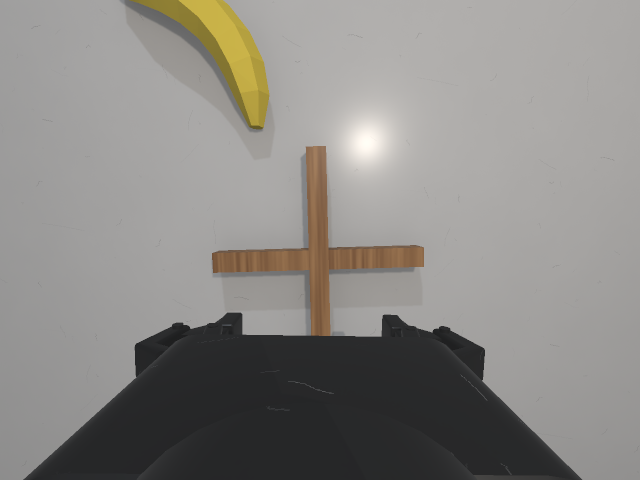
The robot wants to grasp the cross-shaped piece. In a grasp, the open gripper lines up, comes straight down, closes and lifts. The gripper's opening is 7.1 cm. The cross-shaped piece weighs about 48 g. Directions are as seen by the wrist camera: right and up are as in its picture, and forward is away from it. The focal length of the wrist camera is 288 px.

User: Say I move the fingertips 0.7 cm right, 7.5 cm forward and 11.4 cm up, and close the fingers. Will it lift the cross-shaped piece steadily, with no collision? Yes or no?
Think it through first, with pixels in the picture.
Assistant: Open fingertips: (277, 148) and (369, 150)
Their height above the table: 0.5 cm
Way in: clear.
The fingers overlap it by 1.2 cm from their tips.
Width at the pads: 1.4 cm
Once gripped, the pads press on it head-on.
Weight: about 48 g
Center of mass: (318, 258), 8.3 cm horizontally from the middle of where it's gripped
The pads can hold that.
Answer: Yes

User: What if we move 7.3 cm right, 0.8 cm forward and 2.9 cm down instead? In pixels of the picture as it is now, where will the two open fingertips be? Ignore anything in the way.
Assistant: (383, 374) and (513, 376)

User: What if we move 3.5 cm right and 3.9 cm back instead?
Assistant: (308, 356) and (496, 358)

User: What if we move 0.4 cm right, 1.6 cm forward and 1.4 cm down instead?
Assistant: (258, 341) and (383, 343)

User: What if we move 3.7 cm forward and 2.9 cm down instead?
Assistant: (258, 353) and (369, 354)
